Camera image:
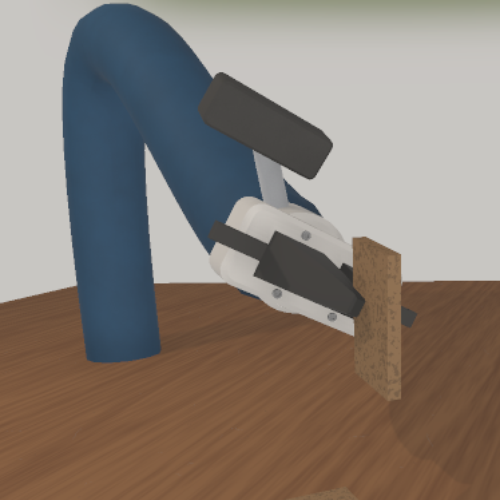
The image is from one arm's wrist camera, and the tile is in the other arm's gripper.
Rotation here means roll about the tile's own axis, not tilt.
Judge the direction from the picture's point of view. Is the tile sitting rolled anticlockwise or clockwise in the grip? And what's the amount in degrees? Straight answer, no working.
29 deg anticlockwise
